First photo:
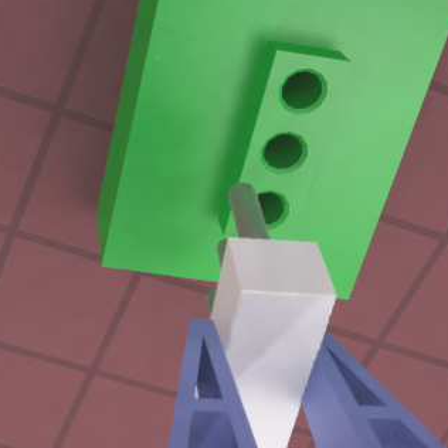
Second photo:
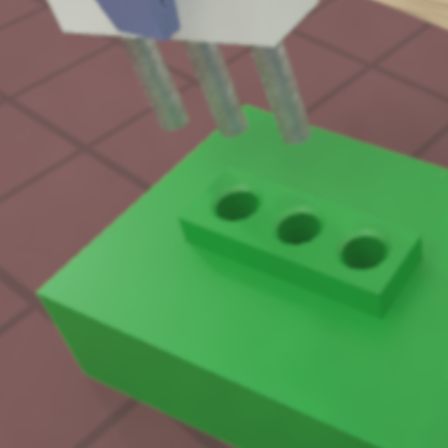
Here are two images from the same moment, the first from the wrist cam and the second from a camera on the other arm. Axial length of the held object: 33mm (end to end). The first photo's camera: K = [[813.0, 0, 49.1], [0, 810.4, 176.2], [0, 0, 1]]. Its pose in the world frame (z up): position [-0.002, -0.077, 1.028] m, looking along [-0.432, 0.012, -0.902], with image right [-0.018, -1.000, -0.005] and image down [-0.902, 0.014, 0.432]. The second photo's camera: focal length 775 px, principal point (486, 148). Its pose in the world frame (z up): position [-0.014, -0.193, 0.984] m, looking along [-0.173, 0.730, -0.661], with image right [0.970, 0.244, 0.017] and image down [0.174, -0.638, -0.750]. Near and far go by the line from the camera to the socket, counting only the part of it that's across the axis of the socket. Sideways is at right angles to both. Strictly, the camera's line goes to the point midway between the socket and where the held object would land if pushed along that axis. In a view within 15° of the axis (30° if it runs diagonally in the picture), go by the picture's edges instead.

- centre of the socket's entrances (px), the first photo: (284, 153)
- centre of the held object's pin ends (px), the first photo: (229, 247)
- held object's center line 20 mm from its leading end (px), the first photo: (248, 326)
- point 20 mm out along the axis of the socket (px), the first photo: (316, 204)
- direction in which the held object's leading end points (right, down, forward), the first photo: [0.04, -0.56, 0.83]
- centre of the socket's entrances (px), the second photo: (298, 225)
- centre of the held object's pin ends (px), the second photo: (234, 129)
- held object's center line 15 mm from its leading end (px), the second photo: (203, 50)
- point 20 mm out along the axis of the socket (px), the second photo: (278, 129)
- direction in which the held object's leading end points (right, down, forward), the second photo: [0.12, 0.79, 0.60]
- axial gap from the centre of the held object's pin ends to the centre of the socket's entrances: 8.3 mm
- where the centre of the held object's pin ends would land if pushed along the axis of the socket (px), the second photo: (243, 166)
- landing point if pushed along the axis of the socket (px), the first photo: (221, 225)

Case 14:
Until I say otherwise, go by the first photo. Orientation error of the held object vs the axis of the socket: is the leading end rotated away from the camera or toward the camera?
toward

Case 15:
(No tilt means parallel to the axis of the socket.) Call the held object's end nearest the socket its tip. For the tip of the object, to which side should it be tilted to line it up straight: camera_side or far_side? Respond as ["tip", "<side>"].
["tip", "far_side"]

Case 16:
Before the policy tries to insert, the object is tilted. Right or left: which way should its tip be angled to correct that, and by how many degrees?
Left, 6 degrees

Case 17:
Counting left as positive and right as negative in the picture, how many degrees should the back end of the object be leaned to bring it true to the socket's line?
-6°

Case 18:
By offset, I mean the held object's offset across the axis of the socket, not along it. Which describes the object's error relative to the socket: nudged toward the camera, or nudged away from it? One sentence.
It's nudged away from the camera.

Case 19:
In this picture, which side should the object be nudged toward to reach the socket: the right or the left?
It should be nudged toward the right.

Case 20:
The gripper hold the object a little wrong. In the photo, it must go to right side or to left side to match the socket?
Right side

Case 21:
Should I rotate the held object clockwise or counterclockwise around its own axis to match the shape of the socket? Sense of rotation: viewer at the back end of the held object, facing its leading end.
clockwise

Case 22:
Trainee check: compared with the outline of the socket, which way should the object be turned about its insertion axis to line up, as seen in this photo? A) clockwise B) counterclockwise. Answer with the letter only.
A
